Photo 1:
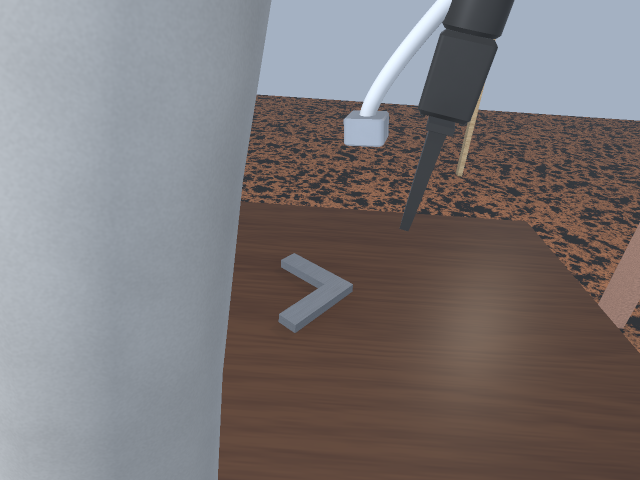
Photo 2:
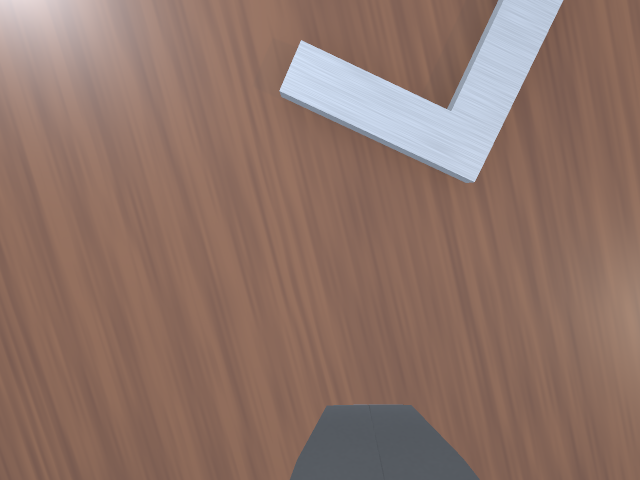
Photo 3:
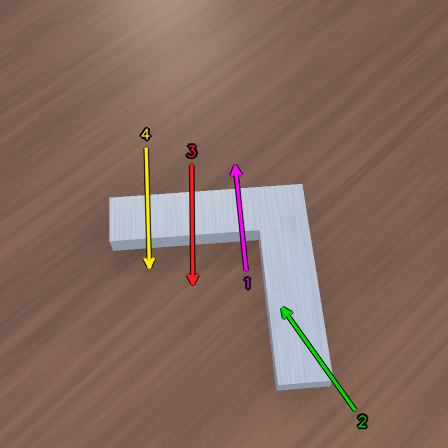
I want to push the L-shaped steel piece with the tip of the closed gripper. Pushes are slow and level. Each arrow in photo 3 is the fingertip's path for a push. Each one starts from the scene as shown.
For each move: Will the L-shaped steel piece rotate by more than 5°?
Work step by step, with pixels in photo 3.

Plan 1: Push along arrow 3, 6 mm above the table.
Center of mass: (243, 253)
Path: (191, 165) to (192, 283)
Looking along the push, its line passes 28 mm right of the center of mass.
Pushing on the right turns it counterclockwise.
Answer: Yes

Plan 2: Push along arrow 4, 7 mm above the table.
Center of mass: (243, 253)
Path: (146, 148) to (149, 266)
Looking along the push, its line passes 51 mm right of the center of mass.
Pushing on the right turns it counterclockwise.
Answer: Yes
